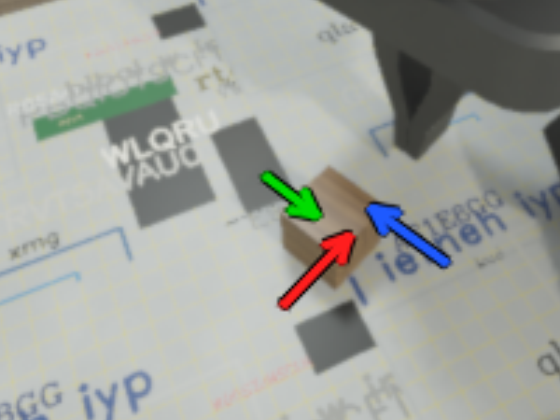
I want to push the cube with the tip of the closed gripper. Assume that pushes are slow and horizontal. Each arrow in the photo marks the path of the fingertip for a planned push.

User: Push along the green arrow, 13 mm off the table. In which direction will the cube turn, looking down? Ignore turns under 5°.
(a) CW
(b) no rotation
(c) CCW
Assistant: b
